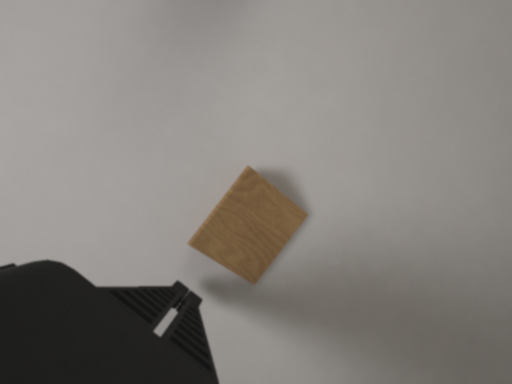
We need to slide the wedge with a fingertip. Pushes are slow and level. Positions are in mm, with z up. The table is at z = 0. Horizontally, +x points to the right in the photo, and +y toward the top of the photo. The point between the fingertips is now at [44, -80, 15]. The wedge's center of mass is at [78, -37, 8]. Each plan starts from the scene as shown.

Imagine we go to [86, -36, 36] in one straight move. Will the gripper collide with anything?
No

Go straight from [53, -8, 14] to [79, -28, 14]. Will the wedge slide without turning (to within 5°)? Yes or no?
No

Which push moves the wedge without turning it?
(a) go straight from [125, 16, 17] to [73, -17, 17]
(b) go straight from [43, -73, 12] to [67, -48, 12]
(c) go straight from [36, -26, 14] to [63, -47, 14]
(b)

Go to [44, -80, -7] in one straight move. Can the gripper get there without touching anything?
No

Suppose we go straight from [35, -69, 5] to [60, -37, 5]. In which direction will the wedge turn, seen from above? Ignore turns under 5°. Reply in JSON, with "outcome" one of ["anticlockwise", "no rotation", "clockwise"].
{"outcome": "clockwise"}

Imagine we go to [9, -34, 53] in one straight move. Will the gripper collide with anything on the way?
No.
